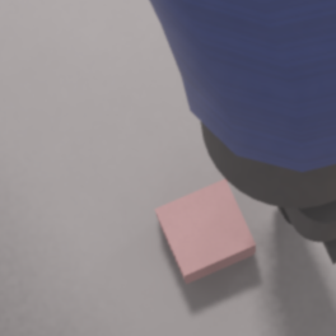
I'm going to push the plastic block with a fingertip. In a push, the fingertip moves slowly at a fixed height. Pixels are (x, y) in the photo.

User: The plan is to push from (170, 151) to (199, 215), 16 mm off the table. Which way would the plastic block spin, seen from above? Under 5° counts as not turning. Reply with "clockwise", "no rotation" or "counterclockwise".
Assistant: no rotation
